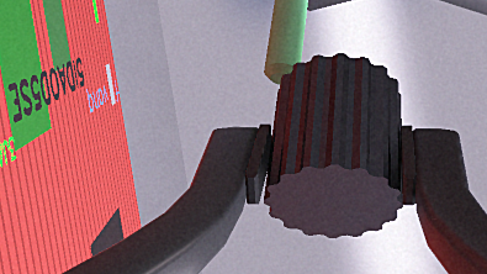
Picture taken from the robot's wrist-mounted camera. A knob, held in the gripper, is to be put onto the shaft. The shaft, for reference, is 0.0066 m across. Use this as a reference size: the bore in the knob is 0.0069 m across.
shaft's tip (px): [281, 78]
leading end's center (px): [339, 93]
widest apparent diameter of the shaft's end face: 22 px
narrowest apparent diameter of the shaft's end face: 12 px
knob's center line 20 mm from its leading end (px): [334, 190]
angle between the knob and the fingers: 23 degrees
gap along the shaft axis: 2.6 mm
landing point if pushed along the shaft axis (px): [340, 81]
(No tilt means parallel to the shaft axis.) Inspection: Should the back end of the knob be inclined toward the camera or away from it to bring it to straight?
The back end should be inclined 6° away from the camera.
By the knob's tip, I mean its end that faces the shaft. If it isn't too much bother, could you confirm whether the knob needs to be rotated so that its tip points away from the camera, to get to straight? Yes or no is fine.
No
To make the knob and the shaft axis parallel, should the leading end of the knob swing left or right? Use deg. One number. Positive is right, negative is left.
0
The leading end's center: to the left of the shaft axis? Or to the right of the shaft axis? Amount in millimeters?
right, 10.9 mm
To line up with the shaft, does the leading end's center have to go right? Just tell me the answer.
no
